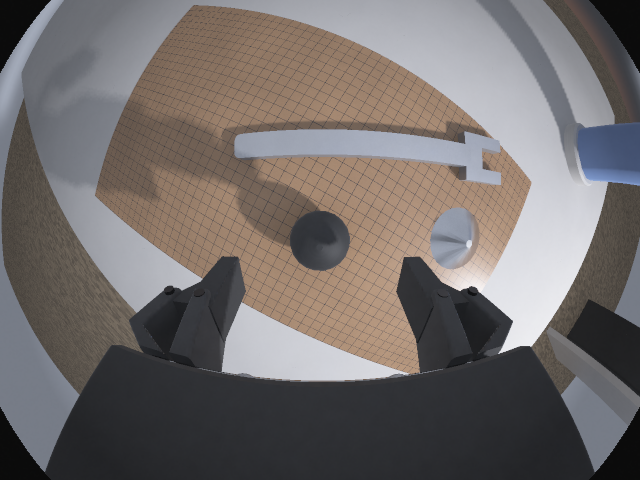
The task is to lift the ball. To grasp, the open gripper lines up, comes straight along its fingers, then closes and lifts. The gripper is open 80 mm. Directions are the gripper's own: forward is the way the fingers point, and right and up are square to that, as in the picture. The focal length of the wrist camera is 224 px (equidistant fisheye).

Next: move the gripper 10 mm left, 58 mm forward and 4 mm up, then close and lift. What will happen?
It's held firmly, and lifts cleanly.

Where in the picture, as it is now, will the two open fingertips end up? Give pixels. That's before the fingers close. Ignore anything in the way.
(252, 225) and (362, 225)
